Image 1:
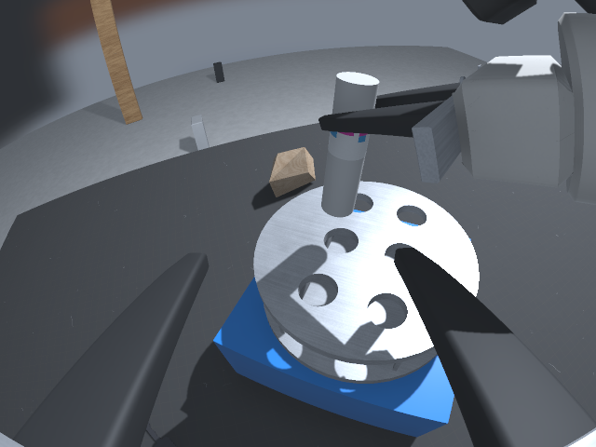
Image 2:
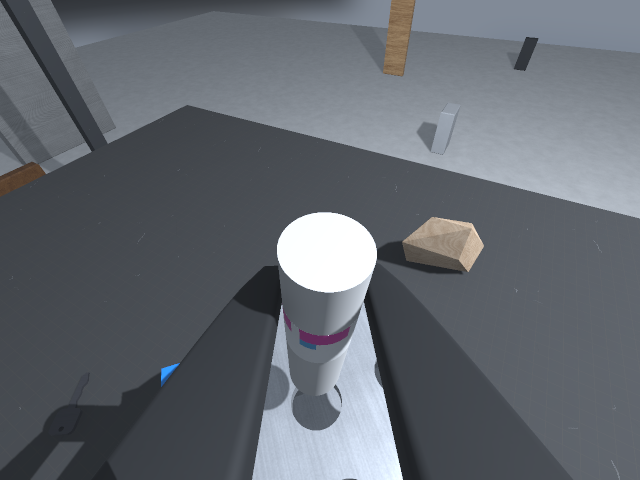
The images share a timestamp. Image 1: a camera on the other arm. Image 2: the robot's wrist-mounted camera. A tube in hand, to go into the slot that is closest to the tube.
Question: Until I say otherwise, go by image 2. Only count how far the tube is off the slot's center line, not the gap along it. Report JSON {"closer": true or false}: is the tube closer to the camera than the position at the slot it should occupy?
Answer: {"closer": false}
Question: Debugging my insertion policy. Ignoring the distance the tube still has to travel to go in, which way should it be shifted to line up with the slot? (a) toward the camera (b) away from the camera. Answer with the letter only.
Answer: a
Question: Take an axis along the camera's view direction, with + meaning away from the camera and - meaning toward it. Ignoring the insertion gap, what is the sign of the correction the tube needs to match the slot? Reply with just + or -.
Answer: -
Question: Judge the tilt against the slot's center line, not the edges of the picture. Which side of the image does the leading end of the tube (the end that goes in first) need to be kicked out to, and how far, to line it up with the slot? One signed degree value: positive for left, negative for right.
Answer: -3°
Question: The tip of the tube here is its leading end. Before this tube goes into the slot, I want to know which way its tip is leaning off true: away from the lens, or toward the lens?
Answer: Away from the lens
